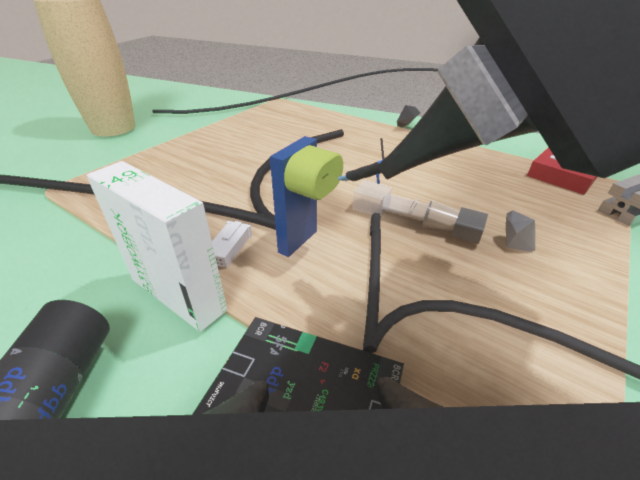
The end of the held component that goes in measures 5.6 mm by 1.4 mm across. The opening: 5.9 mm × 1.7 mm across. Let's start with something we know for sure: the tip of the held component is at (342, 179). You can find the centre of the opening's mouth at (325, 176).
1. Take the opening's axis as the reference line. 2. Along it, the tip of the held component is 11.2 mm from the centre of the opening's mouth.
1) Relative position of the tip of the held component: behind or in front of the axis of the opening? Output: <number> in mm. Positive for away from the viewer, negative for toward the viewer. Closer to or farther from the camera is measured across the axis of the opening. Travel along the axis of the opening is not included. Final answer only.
-5.4
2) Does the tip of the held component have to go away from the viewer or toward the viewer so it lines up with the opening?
away
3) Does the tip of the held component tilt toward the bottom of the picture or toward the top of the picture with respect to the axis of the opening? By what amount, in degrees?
down, 25°
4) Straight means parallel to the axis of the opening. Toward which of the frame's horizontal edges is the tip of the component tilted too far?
Toward the bottom edge
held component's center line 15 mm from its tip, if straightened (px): (373, 189)
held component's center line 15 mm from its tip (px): (369, 170)
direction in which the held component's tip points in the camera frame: [-0.68, 0.10, 0.73]
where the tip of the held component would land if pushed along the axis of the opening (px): (320, 172)
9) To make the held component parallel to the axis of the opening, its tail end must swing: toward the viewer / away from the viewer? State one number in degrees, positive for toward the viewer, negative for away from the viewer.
-22
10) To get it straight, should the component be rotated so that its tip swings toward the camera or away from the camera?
Toward the camera
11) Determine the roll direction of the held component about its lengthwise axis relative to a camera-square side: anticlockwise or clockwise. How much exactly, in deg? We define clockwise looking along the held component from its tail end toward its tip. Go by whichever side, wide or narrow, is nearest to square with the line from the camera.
Unclear from this view: somewhere between 35° clockwise and 1° anticlockwise. A closer look or another angle would help.
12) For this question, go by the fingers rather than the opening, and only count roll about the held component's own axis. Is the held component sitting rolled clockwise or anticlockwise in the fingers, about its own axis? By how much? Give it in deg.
Hard to tell from this view: somewhere between 50° clockwise and 14° clockwise. A closer look or another angle would help.
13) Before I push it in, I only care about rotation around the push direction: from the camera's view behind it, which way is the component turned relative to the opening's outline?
Clockwise
